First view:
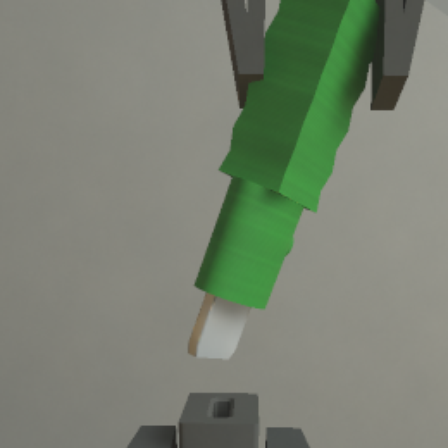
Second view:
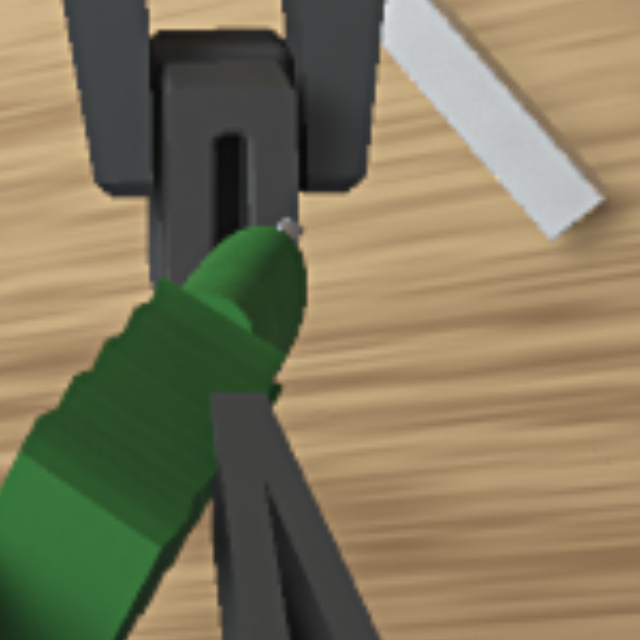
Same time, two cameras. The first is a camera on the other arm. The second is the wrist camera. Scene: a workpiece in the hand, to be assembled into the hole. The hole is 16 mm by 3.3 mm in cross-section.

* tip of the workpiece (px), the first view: (209, 356)
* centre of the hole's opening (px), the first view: (221, 406)
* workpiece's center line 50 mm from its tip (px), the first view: (310, 80)
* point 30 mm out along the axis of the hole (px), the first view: (222, 238)
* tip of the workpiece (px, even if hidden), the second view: (267, 279)
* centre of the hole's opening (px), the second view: (233, 211)
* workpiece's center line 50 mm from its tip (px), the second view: (107, 500)
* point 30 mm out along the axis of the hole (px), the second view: (263, 315)
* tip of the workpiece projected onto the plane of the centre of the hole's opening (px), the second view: (258, 250)
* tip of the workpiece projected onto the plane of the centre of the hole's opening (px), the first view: (209, 402)
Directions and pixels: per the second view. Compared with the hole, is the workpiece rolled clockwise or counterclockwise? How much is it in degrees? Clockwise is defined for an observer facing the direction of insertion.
clockwise, 28°
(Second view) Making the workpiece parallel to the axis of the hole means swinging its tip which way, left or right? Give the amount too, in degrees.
left, 19°
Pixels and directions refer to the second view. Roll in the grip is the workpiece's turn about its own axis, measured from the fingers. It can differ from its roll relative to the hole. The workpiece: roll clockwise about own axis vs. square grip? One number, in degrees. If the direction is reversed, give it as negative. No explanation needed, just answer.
28
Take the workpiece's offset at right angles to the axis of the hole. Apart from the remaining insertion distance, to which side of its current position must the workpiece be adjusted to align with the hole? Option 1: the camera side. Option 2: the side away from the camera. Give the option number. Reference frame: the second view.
1
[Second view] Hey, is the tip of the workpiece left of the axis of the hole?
no
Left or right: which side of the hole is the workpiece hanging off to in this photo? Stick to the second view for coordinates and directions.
right
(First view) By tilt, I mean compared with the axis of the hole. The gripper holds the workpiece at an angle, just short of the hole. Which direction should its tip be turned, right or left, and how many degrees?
Right, 20 degrees
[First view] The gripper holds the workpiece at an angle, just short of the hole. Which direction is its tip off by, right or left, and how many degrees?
Left, 20 degrees
